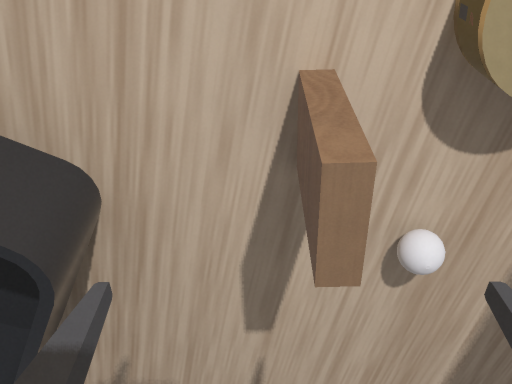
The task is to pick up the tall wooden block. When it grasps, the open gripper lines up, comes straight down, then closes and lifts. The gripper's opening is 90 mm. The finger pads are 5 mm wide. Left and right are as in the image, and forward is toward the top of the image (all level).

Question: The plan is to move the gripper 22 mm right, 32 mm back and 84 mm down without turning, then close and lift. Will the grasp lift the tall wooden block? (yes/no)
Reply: yes
